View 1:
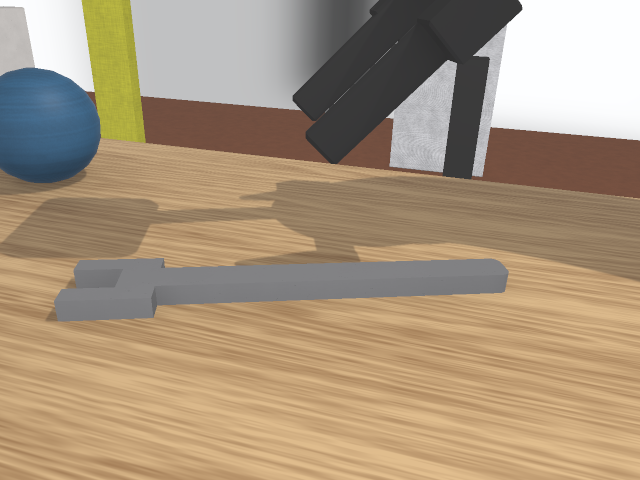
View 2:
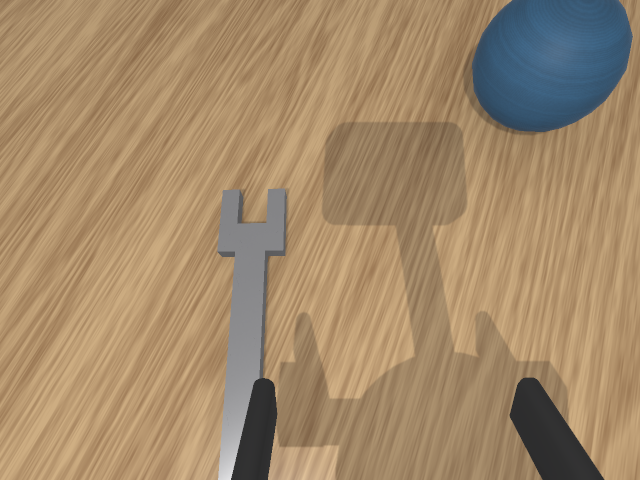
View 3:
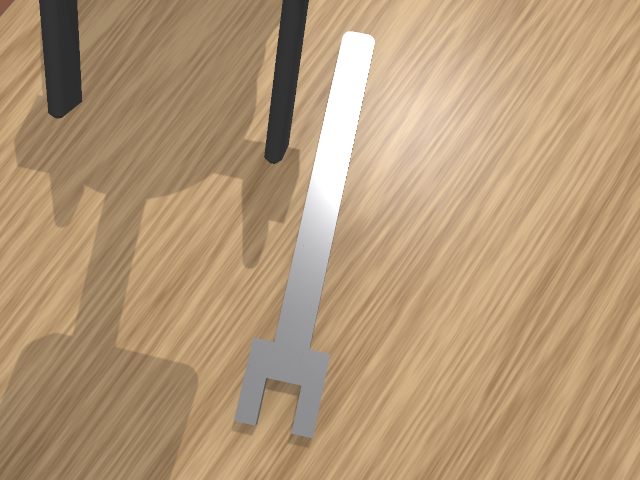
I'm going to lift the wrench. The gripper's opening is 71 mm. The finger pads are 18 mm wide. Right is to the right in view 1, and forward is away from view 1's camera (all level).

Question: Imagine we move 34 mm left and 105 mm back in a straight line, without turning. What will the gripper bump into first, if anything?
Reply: Nothing
